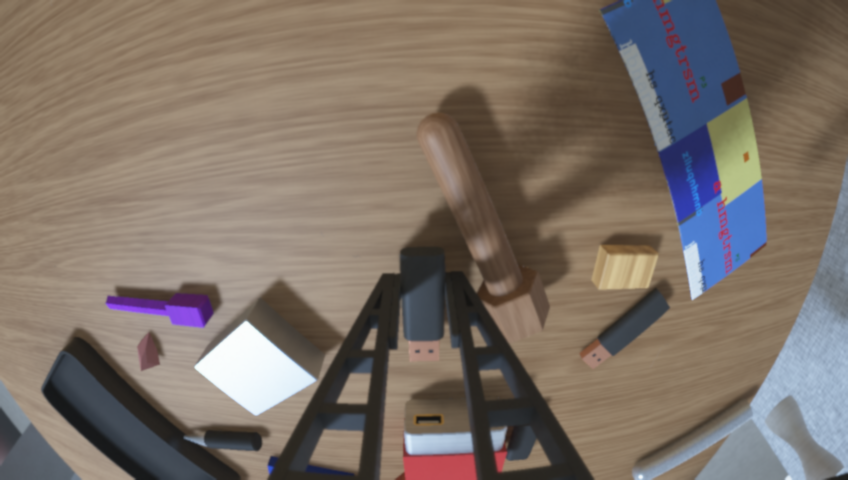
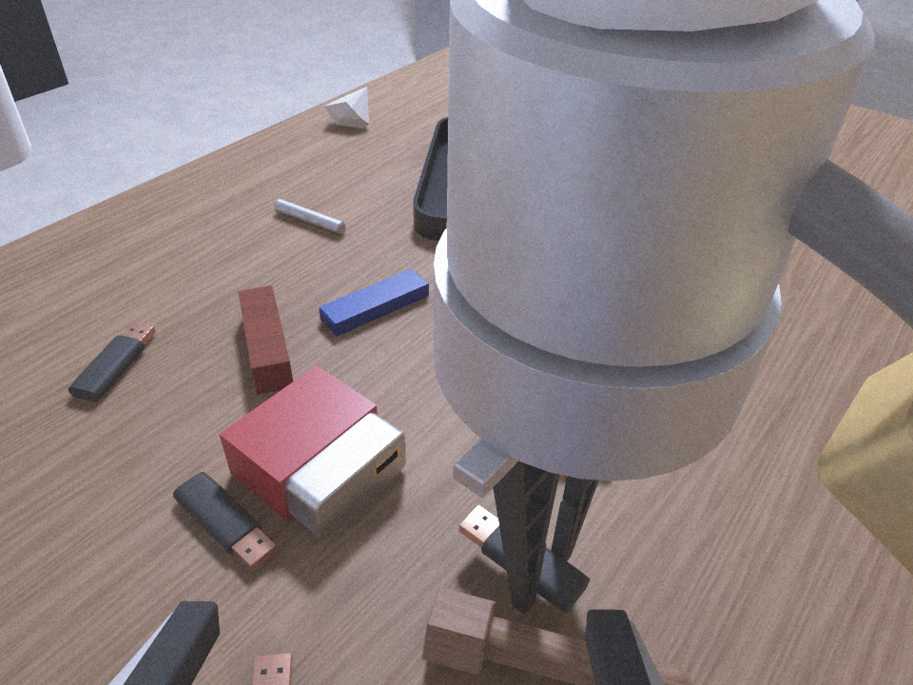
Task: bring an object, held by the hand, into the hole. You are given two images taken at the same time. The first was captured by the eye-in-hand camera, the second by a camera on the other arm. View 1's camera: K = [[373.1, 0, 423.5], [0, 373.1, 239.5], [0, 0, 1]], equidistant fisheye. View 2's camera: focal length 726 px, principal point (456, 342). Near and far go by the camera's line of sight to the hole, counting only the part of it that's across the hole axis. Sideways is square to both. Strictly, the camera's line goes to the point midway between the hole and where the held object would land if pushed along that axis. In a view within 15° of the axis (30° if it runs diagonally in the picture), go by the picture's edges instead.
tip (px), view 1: (424, 357)
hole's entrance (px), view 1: (428, 419)
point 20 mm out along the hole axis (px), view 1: (428, 393)
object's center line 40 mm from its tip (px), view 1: (422, 274)
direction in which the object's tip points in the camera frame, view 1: [0.02, 0.91, 0.42]
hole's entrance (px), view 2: (386, 462)
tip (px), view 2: (468, 517)
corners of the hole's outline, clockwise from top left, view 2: (375, 467), (397, 449), (397, 456), (376, 475)
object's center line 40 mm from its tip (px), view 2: (556, 580)
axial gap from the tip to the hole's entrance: 41.3 mm
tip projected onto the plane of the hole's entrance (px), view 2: (389, 461)
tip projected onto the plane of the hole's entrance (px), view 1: (426, 418)
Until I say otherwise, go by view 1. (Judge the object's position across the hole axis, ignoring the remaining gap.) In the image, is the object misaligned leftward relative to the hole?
Yes
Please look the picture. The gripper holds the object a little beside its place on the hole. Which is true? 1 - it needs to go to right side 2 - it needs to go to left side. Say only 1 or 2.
1
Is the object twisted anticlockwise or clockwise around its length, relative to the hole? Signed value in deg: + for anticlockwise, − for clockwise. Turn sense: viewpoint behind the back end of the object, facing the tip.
1
